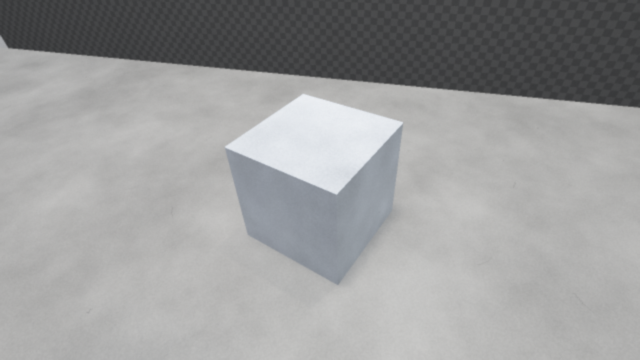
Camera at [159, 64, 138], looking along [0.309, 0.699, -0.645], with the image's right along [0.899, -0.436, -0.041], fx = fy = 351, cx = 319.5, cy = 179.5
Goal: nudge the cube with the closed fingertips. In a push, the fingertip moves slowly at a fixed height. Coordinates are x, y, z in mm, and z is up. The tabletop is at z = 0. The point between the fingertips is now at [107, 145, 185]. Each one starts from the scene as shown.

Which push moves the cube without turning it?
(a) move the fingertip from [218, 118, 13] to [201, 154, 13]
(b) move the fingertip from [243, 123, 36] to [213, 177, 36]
(b)

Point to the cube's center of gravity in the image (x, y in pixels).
[319, 183]

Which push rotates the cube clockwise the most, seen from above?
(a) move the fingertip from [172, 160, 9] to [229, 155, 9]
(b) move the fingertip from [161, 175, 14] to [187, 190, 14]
(b)
